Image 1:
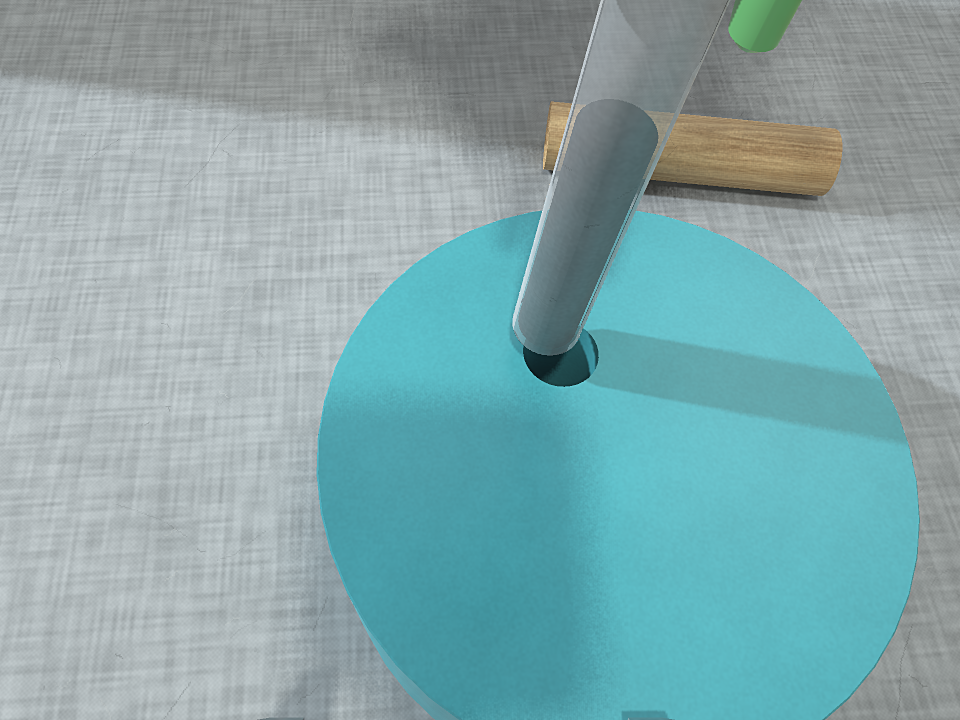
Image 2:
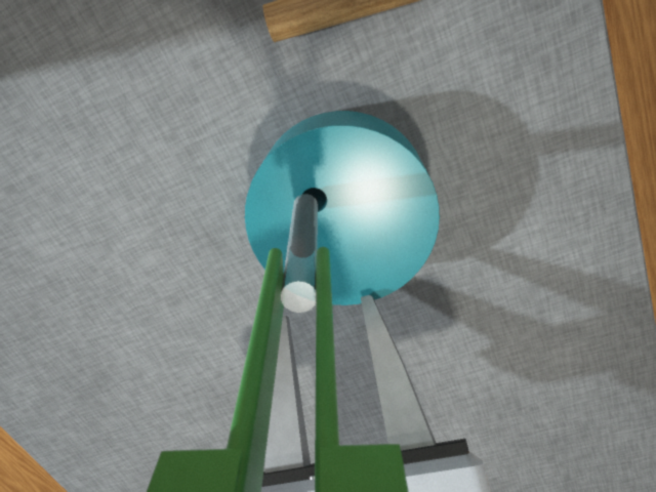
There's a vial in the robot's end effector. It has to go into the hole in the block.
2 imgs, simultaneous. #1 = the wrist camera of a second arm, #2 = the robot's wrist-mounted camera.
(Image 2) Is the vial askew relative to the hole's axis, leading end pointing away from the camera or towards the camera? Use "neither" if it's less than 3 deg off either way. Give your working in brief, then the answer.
If it were straight, the vial would be seen about 22° from end-on
It's seen about 21° from end-on
Its back end leans 22 - 21 = 1° towards the camera, so its leading end points away from the camera
Answer: neither
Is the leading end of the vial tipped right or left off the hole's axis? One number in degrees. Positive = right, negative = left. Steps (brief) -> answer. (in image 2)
Leading end at (305, 204)
50 mm back along its center line: (302, 247)
If it were straight, that would be at (295, 247)
The difference has a component of 7.3 px right
At about 2.4 px/mm, that's 7.3 / 2.4 = 3.0 mm
Its back end leans asin(3.0 / 50) = 3° that way, so its leading end points left
Answer: -3
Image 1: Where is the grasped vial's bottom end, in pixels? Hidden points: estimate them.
(545, 327)
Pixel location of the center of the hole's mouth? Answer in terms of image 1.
(560, 352)
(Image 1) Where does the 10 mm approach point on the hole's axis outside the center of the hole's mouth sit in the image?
(568, 325)
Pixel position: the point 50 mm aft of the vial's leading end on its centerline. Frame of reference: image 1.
(617, 127)
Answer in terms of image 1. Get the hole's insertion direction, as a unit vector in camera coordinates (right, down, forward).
[-0.04, 0.47, 0.88]
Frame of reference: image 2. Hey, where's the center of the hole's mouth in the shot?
(314, 200)
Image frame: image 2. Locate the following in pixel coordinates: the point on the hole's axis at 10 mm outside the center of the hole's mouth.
(312, 207)
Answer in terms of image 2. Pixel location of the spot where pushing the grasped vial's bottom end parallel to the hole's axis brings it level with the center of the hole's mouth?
(306, 200)
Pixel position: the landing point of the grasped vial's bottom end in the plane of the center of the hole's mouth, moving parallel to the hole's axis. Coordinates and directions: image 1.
(541, 346)
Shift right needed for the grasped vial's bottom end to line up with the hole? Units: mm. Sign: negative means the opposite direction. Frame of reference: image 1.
3.8
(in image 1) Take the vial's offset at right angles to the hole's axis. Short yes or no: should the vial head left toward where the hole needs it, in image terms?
No
